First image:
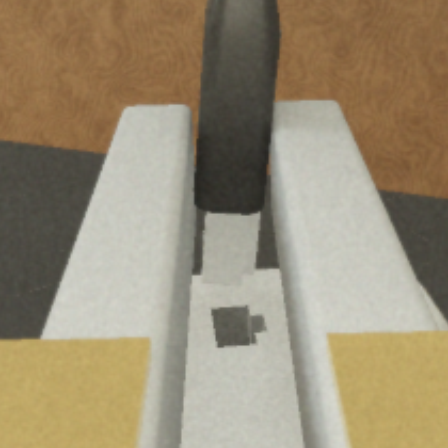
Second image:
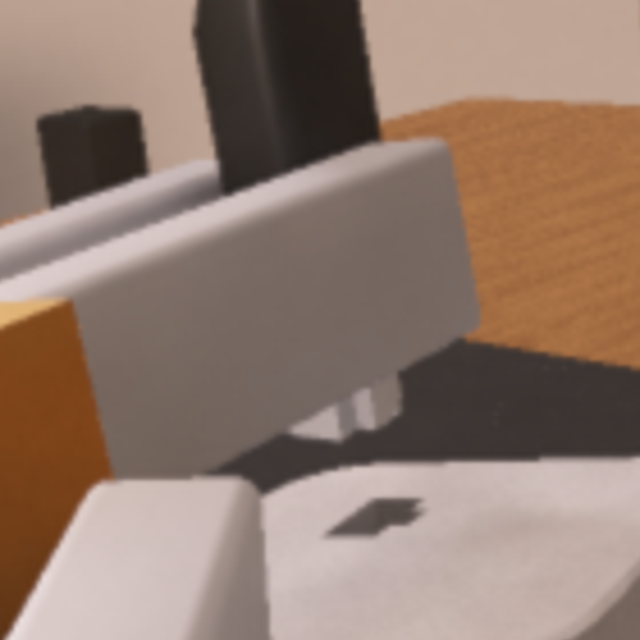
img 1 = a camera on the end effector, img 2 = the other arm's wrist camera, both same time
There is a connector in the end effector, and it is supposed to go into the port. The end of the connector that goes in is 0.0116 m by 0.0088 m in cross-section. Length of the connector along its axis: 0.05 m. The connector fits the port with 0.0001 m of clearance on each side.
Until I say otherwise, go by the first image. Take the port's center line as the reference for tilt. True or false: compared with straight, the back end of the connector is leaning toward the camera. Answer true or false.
true
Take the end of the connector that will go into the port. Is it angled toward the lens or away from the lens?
Away from the lens
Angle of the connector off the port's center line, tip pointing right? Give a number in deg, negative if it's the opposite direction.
-6
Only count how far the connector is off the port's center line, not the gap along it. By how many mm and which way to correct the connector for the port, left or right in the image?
1.6 mm right
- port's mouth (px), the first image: [233, 325]
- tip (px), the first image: [221, 265]
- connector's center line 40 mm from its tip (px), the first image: [239, 46]
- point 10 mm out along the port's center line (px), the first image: [231, 274]
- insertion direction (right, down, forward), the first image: [0.04, 0.96, 0.26]
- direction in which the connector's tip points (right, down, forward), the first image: [-0.06, 0.93, 0.35]
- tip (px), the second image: [347, 417]
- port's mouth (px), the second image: [373, 517]
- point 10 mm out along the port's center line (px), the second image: [355, 430]
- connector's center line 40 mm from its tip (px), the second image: [284, 56]
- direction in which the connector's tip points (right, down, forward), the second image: [0.15, 0.92, 0.36]
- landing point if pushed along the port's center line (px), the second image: [366, 514]
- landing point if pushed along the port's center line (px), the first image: [223, 322]
